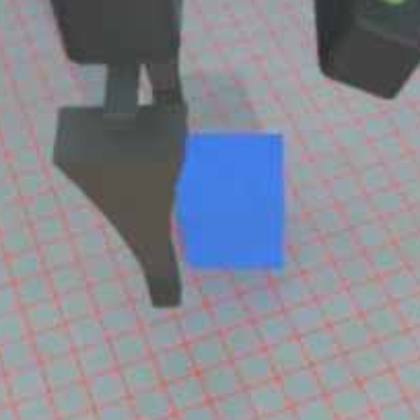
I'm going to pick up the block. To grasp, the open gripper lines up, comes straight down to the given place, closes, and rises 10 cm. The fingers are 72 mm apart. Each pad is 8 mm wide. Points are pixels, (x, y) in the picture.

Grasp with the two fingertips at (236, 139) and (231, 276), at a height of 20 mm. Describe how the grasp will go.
It's held firmly, and lifts cleanly.
